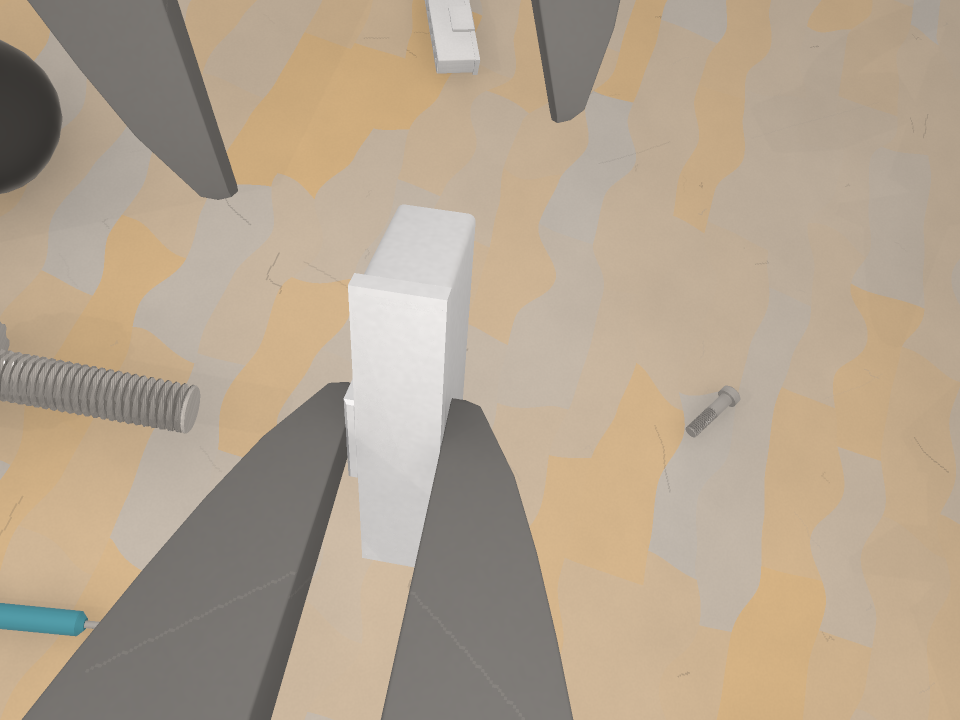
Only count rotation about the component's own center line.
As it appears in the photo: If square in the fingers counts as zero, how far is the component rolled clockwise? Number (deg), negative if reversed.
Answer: -1

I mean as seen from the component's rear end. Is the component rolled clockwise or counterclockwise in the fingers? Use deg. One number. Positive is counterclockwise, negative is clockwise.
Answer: 1

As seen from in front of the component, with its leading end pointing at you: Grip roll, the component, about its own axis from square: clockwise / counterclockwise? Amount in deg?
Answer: clockwise, 1°
